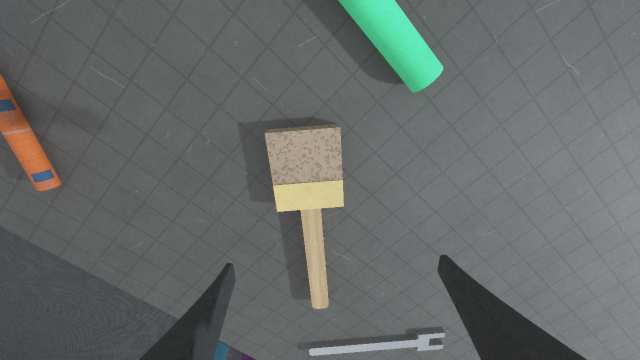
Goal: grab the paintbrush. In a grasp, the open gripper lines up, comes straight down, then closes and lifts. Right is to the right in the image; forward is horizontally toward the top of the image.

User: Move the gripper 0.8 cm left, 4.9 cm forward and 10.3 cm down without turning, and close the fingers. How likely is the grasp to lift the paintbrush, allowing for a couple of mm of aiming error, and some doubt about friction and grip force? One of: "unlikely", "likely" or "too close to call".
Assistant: likely
